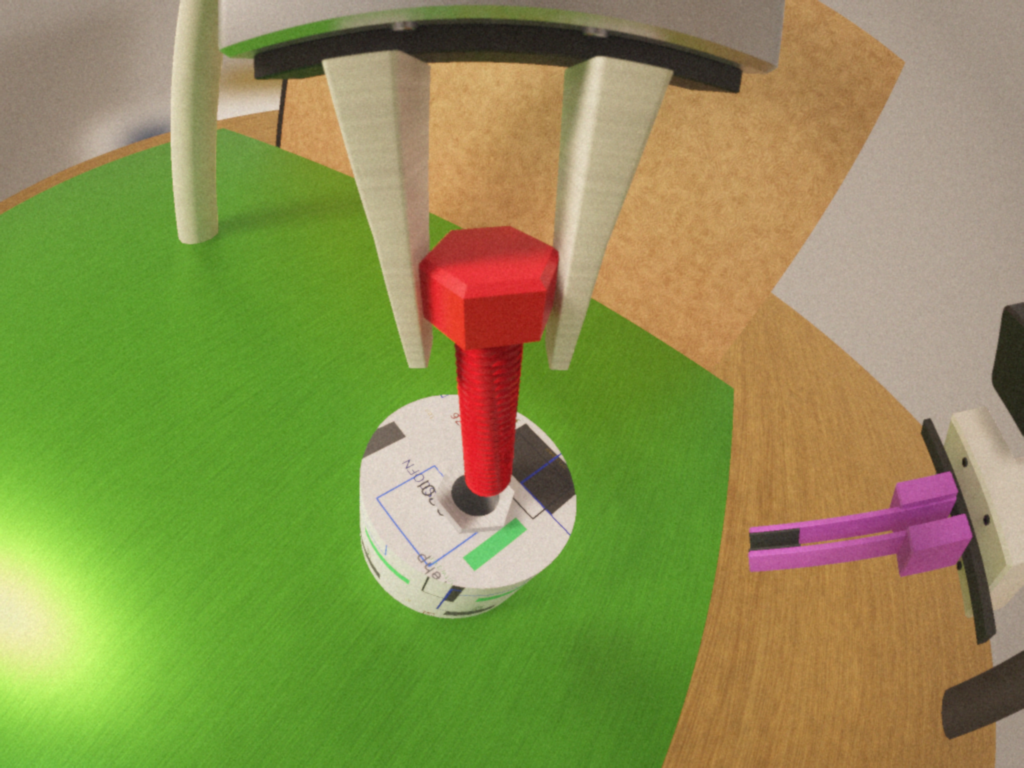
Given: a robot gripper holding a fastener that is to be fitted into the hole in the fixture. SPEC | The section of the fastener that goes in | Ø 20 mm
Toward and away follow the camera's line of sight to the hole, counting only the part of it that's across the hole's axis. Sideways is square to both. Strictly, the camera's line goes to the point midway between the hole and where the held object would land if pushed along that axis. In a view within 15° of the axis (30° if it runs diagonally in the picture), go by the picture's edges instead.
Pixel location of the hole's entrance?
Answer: [475, 494]

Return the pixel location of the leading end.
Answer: [487, 477]

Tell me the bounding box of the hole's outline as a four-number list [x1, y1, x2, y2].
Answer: [451, 473, 499, 516]

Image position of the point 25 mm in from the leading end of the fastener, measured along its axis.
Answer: [488, 443]

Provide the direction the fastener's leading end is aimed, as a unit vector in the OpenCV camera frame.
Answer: [-0.06, 0.68, 0.73]

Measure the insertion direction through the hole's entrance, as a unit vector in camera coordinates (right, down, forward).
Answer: [-0.31, 0.67, 0.68]

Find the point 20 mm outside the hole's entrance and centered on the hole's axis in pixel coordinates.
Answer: [487, 470]

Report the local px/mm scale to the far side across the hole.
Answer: 2.0

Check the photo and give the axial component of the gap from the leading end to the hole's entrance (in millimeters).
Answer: 4.4 mm

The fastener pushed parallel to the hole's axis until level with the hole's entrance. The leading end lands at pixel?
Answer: [485, 482]

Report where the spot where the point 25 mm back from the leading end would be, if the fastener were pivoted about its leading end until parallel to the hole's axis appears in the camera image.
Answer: [505, 443]

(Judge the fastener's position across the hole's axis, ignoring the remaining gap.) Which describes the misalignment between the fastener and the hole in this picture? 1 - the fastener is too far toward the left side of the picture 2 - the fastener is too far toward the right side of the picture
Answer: 2

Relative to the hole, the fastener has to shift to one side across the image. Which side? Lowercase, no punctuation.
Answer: left

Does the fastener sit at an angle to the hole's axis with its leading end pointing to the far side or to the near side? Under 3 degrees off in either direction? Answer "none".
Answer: far side

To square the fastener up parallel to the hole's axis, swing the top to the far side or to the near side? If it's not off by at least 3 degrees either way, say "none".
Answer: far side

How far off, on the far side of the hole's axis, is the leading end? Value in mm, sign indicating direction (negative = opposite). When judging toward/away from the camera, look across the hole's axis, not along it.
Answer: 7.8

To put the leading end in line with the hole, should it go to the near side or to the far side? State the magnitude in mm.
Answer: near side, 7.8 mm

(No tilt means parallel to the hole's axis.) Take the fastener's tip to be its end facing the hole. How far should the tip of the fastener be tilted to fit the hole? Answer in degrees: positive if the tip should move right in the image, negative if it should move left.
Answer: -13°
